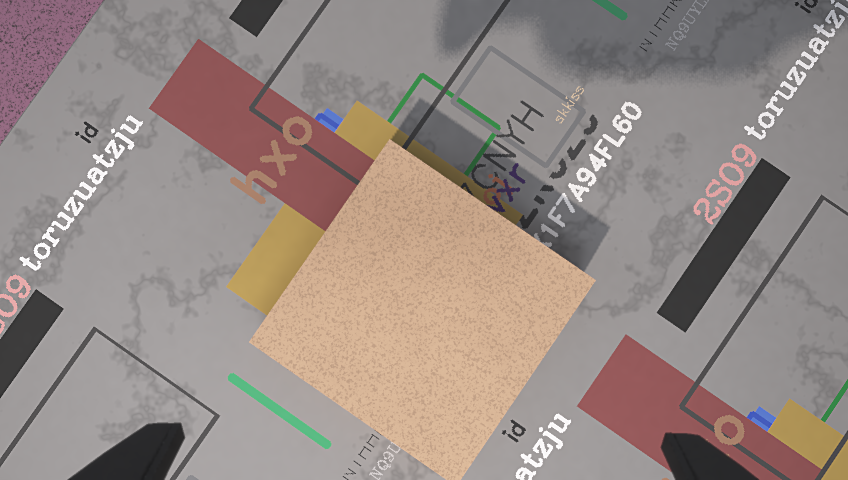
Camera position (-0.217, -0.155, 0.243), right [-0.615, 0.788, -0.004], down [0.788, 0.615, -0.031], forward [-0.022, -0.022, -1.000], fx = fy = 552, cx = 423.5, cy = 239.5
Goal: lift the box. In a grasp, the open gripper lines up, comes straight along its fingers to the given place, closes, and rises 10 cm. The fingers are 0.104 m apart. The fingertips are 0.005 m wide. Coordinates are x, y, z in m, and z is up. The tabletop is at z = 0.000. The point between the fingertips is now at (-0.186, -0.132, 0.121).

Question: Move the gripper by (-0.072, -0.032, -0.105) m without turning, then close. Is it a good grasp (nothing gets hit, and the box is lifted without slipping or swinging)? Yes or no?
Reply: No
